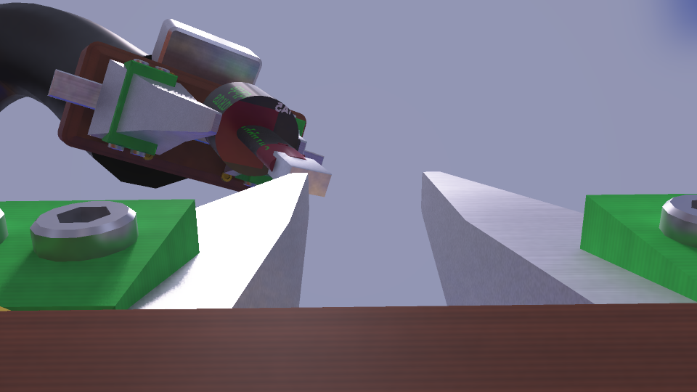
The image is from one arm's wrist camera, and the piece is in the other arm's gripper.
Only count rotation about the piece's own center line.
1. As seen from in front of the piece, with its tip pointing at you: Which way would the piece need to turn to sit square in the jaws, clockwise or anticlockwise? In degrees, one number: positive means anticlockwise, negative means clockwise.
-5
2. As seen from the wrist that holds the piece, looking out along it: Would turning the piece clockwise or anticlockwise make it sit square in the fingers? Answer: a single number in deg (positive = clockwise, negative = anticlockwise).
-5
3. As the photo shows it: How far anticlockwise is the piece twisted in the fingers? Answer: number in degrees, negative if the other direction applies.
5
